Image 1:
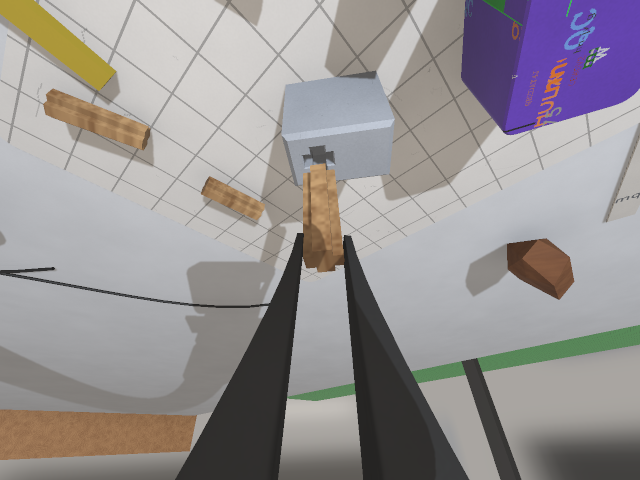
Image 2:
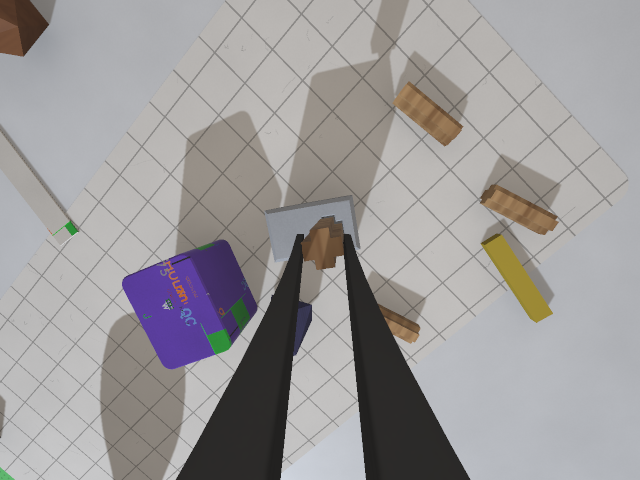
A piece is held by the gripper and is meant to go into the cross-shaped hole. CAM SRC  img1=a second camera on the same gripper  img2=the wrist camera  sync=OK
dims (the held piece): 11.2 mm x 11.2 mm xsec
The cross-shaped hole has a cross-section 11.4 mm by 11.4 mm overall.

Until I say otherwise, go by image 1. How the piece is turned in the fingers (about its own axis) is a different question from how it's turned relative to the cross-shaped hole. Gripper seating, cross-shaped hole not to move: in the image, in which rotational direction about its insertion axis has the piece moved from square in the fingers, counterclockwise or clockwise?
Counterclockwise
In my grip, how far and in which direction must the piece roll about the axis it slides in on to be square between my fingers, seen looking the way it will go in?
10° clockwise
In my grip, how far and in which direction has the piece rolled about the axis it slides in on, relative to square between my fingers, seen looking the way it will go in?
10° counterclockwise
